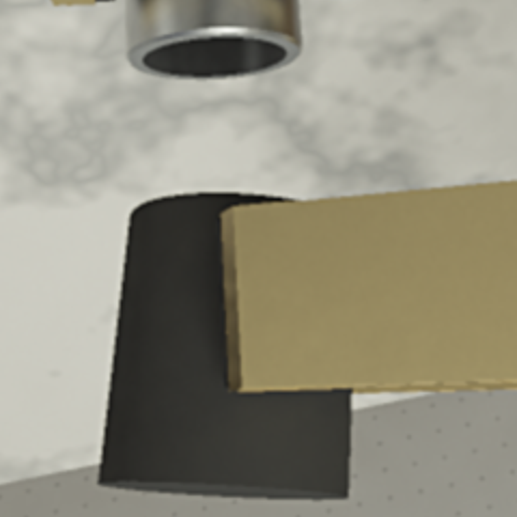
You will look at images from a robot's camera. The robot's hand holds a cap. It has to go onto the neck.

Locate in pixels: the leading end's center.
(244, 223)
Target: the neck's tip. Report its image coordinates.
(215, 58)
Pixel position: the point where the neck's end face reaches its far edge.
(216, 79)
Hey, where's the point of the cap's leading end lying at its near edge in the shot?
(245, 191)
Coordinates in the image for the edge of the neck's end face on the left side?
(129, 62)
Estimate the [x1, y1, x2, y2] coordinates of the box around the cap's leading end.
[129, 190, 357, 250]
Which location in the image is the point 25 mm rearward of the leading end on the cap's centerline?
(226, 462)
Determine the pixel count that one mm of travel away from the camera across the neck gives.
2.4
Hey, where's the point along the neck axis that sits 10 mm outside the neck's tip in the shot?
(219, 143)
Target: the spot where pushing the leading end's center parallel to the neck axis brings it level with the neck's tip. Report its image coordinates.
(235, 62)
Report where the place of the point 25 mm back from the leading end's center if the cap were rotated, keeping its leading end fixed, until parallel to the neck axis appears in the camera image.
(256, 462)
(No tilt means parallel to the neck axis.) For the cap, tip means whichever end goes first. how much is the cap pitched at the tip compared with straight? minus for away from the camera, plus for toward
-6°
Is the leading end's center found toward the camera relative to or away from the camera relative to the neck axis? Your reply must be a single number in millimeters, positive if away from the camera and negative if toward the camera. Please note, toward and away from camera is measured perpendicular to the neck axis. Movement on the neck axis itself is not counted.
+2.4
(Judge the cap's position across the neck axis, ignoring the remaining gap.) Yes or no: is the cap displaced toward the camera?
No
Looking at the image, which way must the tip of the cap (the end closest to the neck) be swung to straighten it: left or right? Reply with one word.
left
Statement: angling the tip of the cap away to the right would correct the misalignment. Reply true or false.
false
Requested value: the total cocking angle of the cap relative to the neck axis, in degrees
10°
